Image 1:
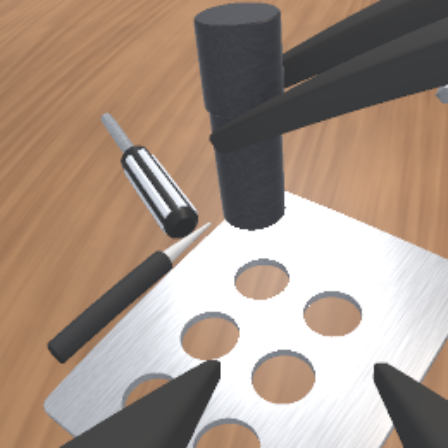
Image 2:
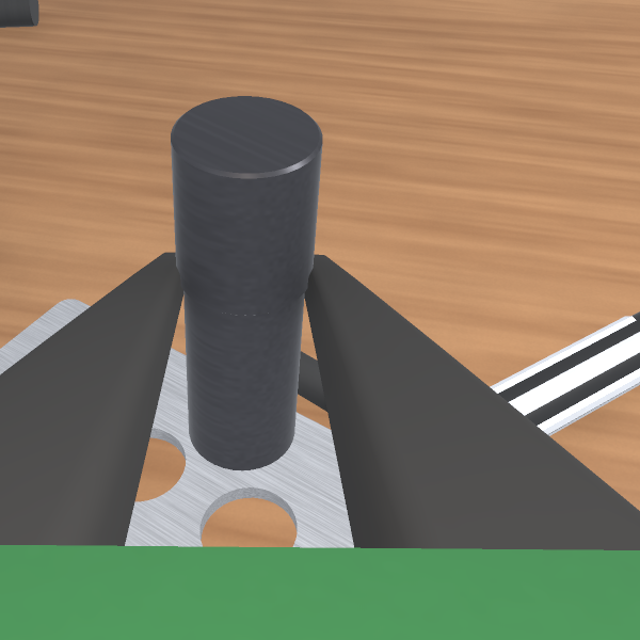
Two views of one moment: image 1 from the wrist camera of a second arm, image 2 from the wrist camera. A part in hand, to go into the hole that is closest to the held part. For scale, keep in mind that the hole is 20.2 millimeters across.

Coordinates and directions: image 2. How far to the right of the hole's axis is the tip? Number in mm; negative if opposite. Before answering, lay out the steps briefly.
Tip at (241, 432), hole at (248, 528)
Gap along the axis ≈ 30.6 mm
Pushed straight in, it lands at (248, 528)
Its miss has a component of 0.0 px left
Scale that way ≈ 4.84 px/mm
Offset = 0.0 / 4.84 = 0.0 mm
Final answer: 0.0

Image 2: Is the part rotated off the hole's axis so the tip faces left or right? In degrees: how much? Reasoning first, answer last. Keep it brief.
Tip at (241, 432)
50 mm back along its center line: (245, 218)
If it were straight, that would be at (227, 218)
The difference has a component of 18.4 px right
At about 6.54 px/mm, that's 18.4 / 6.54 = 2.8 mm
Its upper end leans asin(2.8 / 50) = 3° that way, so its tip points left
Final answer: Left, 3°
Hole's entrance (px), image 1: (261, 278)
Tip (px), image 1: (254, 213)
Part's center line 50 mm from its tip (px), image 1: (241, 67)
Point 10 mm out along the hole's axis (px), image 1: (259, 259)
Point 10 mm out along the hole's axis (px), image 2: (246, 499)
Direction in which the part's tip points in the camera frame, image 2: [-0.03, 0.79, 0.61]
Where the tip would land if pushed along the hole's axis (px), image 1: (261, 278)
